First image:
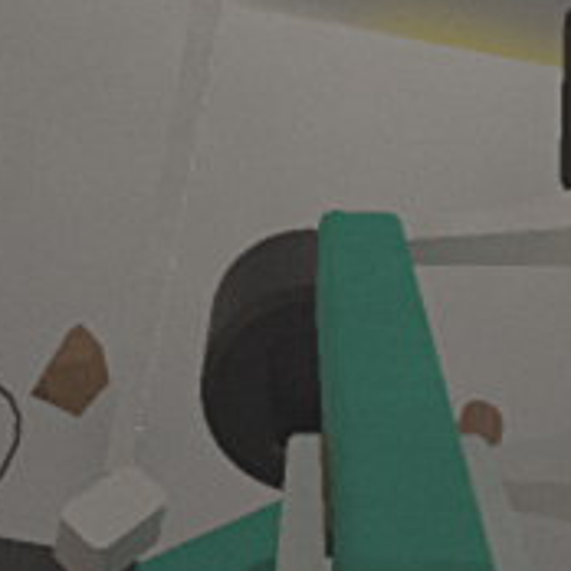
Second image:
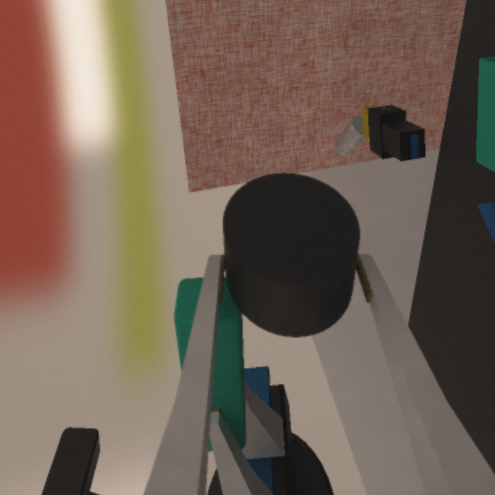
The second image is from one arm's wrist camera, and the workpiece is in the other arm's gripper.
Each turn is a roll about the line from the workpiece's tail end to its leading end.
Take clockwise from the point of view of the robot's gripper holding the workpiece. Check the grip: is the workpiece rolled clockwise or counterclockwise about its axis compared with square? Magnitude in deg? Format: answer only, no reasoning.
2.1° clockwise
